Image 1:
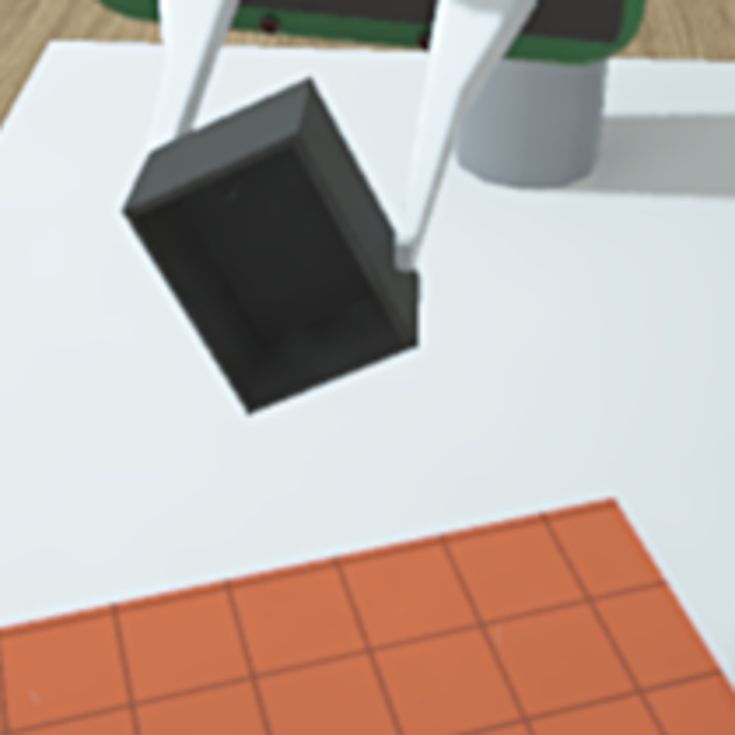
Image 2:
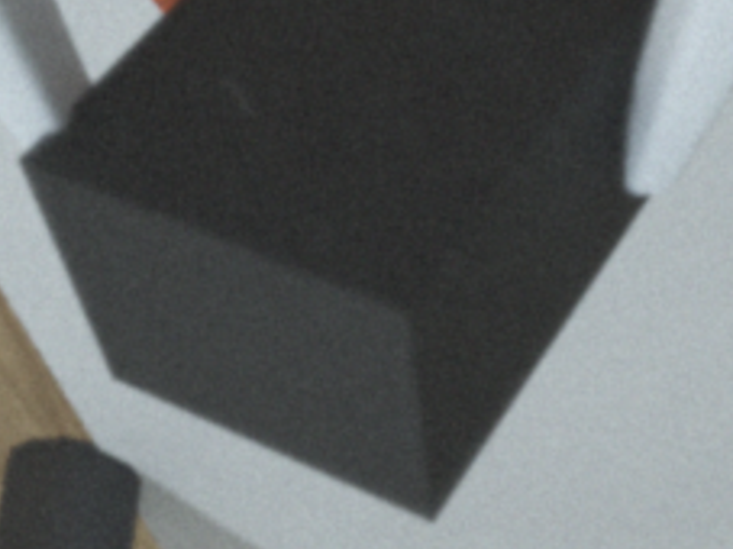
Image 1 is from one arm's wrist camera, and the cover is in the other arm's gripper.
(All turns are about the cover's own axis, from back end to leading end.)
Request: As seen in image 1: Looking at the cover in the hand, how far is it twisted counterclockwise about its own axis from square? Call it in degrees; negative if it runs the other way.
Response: 30
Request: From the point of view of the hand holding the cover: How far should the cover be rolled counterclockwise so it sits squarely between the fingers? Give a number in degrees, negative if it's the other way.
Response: 30
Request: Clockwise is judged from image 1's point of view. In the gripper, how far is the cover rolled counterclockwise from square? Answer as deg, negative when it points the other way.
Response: 30
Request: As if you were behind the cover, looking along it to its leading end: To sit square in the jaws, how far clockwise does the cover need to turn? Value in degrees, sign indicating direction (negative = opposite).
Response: -30
